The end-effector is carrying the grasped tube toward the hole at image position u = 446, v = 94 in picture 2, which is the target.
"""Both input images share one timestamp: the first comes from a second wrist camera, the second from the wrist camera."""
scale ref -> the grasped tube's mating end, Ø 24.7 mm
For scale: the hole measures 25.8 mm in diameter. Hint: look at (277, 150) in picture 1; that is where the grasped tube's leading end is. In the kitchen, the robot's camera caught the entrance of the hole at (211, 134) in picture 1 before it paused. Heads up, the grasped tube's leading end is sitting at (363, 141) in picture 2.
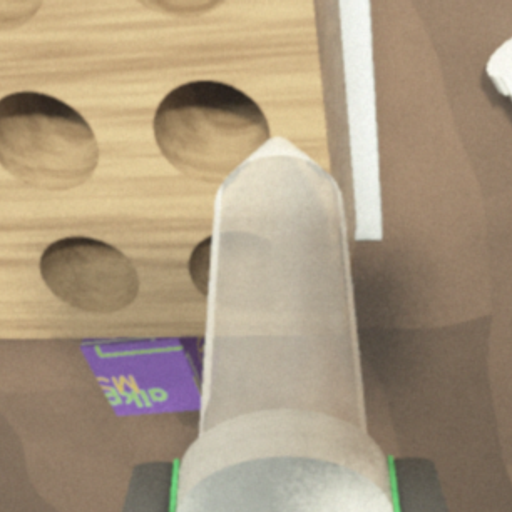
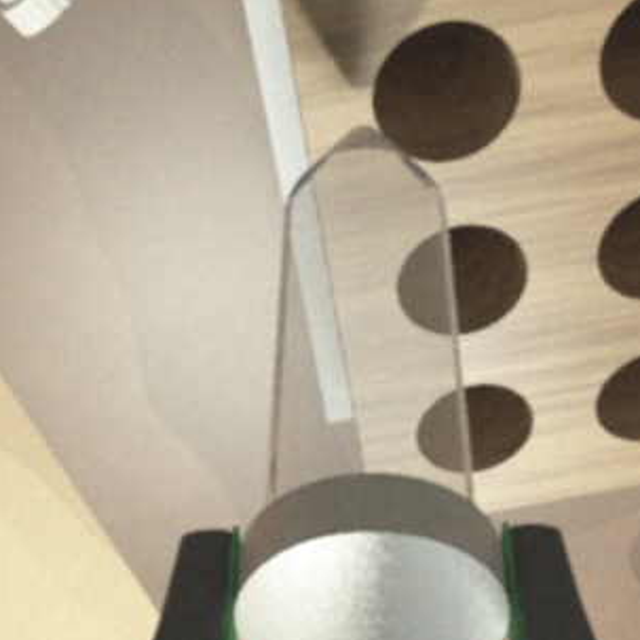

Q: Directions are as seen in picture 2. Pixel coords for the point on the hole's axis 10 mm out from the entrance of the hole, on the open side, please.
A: (458, 122)

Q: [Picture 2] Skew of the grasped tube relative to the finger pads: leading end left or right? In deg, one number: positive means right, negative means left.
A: 0.0

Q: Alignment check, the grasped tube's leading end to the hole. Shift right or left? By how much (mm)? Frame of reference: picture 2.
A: Right, 15.6 mm

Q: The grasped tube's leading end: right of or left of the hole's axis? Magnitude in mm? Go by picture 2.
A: Left, 15.6 mm

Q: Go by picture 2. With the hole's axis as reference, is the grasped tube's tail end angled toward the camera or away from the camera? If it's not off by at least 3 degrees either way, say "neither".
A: neither

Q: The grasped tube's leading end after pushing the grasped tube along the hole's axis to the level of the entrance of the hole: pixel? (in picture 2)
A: (356, 116)

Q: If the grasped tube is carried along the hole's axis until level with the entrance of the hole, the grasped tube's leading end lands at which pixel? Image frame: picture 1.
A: (282, 126)

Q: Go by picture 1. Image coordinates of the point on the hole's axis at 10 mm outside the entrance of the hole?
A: (204, 160)

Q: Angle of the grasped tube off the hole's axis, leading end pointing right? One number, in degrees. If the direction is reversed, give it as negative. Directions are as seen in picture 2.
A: 7.5

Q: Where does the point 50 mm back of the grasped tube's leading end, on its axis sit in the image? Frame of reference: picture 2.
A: (367, 339)

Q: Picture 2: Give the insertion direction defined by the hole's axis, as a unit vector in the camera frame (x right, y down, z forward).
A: [-0.12, -0.68, 0.73]

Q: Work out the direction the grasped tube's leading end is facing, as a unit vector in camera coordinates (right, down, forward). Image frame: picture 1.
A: [0.00, -0.72, 0.70]

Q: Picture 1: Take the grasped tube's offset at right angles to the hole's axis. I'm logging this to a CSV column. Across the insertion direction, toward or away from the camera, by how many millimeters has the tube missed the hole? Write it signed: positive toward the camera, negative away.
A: 6.4

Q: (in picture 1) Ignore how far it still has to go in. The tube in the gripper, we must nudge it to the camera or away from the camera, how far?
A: Away from the camera, 6.4 mm.
